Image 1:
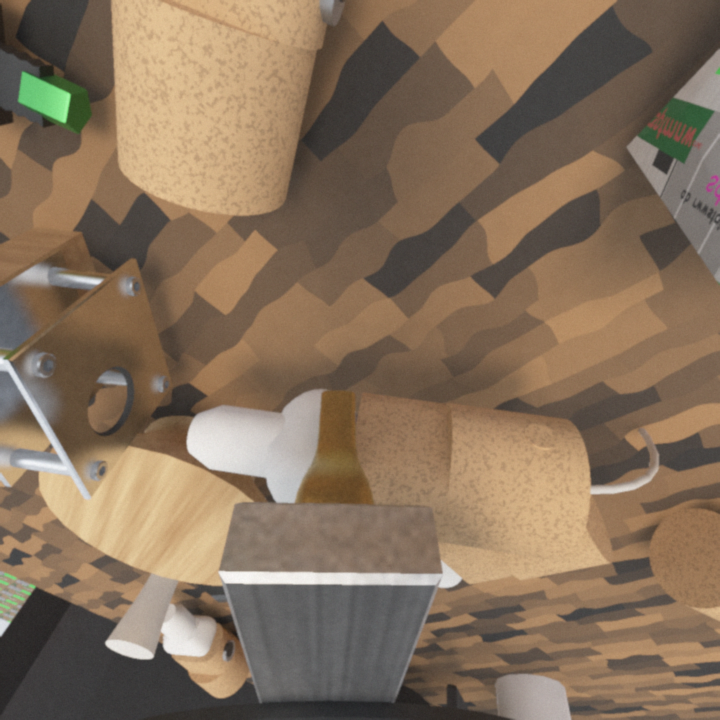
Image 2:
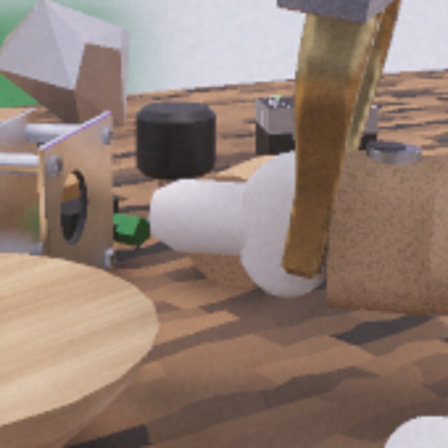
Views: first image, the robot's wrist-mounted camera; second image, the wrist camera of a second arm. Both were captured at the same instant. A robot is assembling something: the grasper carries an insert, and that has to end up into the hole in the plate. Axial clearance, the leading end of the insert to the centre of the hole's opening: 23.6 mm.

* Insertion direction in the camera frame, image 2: [-0.98, -0.10, 0.17]

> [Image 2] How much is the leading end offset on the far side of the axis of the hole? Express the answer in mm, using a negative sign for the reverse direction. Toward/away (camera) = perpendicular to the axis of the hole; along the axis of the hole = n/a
-6.3

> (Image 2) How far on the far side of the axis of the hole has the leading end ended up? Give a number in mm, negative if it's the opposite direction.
-6.3
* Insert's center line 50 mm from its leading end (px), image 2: [363, 230]
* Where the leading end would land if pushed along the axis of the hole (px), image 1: [115, 421]
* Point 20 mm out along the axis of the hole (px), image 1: [183, 411]

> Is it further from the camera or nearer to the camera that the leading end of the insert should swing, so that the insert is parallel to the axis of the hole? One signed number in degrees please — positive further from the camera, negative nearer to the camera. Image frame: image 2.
0
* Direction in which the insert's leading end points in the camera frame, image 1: [-0.99, -0.13, 0.07]
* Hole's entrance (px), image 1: [112, 401]
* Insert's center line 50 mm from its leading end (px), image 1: [378, 460]
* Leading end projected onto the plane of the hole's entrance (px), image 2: [65, 207]
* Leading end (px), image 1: [197, 433]
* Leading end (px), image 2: [156, 213]
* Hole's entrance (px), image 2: [74, 207]
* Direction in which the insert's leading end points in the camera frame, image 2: [-0.98, -0.10, 0.17]
